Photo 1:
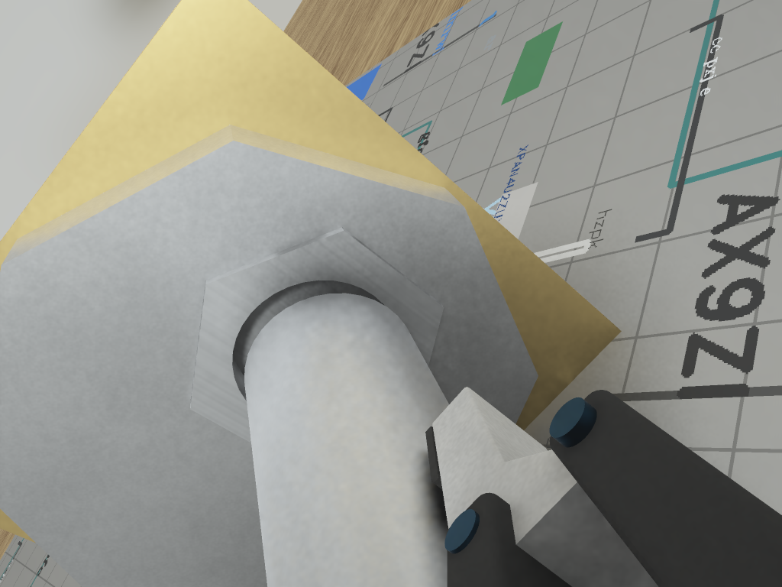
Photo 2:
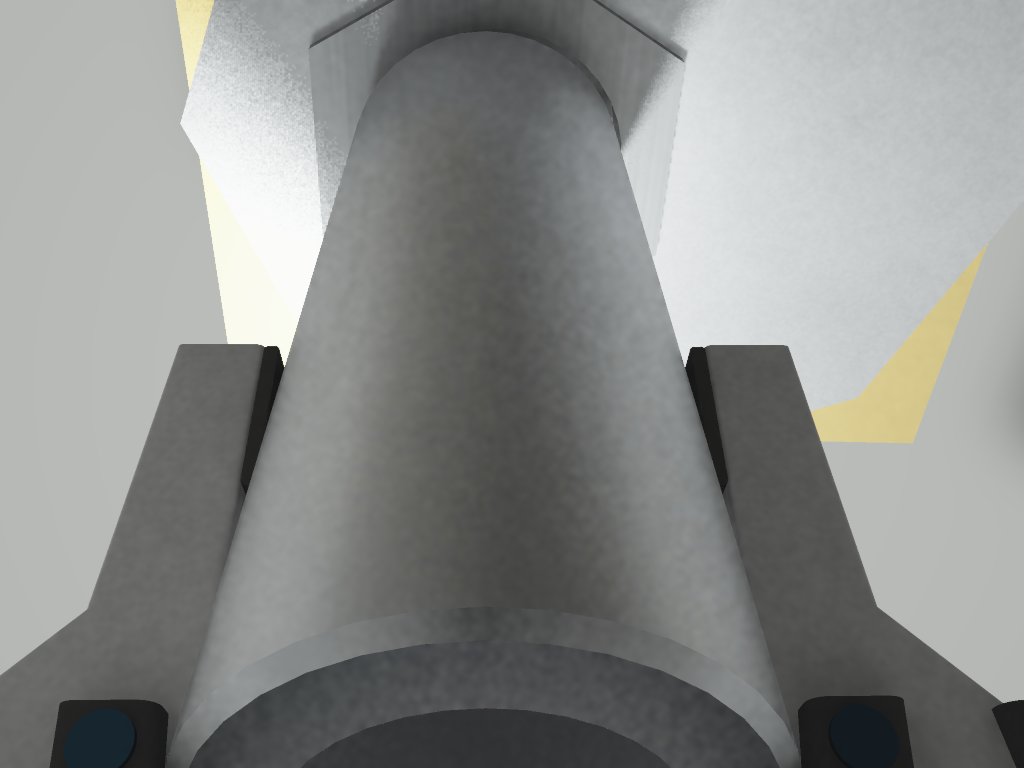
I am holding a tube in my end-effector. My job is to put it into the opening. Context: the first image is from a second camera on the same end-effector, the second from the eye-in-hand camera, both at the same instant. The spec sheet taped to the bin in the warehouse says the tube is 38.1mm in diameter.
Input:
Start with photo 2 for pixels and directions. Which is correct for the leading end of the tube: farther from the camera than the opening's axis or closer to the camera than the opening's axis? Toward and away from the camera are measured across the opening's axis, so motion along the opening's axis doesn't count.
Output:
closer
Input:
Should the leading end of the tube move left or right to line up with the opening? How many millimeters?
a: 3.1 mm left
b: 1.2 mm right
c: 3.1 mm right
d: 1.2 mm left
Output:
b
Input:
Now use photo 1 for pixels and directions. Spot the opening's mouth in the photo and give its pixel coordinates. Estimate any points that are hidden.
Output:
(318,357)
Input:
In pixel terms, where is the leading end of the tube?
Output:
(332,371)
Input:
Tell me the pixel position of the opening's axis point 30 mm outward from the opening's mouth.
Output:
(341,436)
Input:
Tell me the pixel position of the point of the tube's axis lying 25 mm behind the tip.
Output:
(354,439)
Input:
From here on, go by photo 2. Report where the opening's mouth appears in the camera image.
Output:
(494,159)
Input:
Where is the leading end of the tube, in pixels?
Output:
(485,166)
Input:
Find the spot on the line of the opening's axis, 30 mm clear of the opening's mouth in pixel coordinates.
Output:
(495,254)
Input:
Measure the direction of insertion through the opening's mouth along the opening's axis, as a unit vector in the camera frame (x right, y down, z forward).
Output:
[-0.01, -0.58, 0.81]
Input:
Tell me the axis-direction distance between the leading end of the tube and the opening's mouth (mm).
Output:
6.5
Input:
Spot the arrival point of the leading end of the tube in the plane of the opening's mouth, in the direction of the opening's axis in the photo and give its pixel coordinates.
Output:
(485,148)
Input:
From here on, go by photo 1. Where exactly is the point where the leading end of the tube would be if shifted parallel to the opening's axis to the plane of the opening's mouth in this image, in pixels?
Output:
(327,357)
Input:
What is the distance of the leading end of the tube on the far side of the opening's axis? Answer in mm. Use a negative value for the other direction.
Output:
+0.6
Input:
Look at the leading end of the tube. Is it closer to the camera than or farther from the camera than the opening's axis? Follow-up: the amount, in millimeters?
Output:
0.6 mm farther
